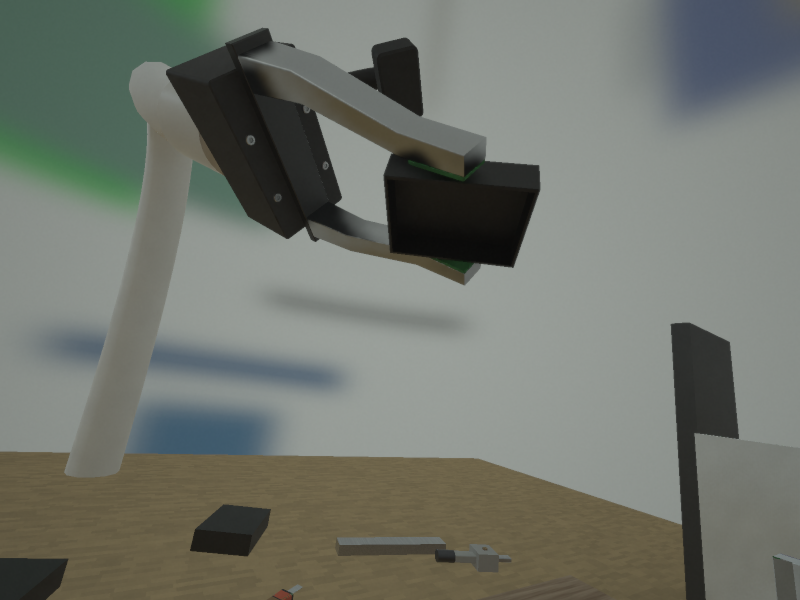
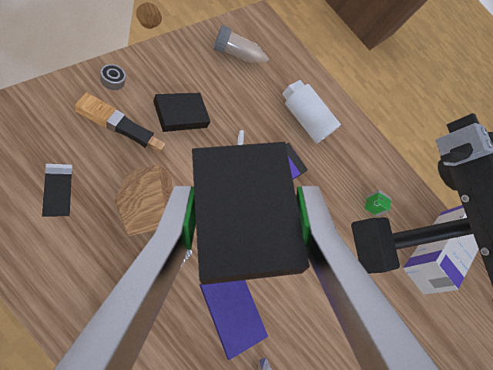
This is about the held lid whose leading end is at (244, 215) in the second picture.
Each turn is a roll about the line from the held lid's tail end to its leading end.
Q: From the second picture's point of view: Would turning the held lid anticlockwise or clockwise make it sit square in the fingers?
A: Clockwise
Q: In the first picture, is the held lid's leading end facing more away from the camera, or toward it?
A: Toward
